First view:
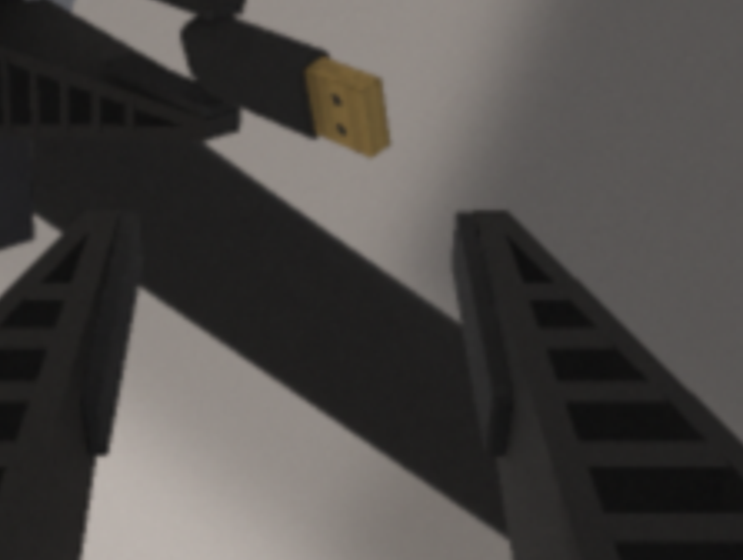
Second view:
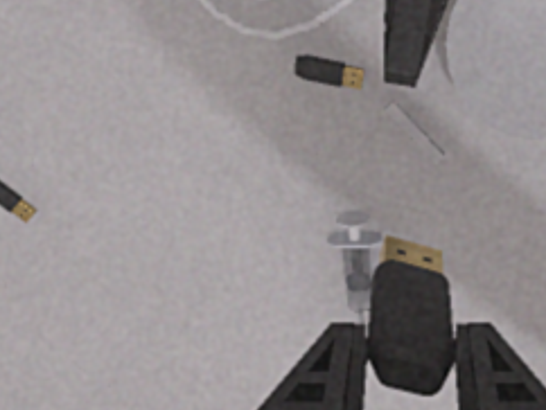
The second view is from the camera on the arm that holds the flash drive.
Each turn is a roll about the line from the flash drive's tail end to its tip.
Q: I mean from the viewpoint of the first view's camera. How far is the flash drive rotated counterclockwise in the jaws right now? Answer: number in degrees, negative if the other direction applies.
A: 17.9
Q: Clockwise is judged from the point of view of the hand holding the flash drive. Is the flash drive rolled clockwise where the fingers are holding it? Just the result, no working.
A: yes
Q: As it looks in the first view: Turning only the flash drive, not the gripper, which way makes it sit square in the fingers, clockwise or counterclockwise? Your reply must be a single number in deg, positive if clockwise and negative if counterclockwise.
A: 17.9
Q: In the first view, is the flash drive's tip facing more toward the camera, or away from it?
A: toward
